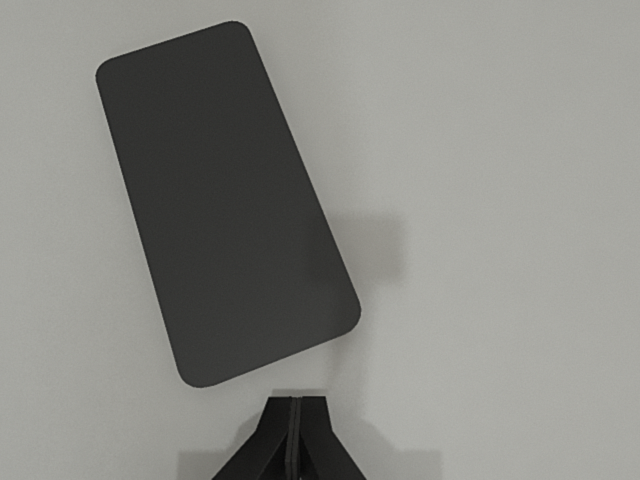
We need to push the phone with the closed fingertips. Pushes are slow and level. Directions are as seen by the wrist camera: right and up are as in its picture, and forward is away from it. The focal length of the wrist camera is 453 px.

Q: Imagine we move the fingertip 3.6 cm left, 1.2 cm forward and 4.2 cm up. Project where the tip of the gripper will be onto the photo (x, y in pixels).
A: (206, 298)

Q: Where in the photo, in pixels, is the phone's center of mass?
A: (220, 187)

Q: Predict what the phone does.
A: It slides, and turns clockwise by about 15° (seen from above).

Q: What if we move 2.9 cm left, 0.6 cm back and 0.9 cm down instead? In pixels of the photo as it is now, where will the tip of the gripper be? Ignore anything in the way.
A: (212, 450)
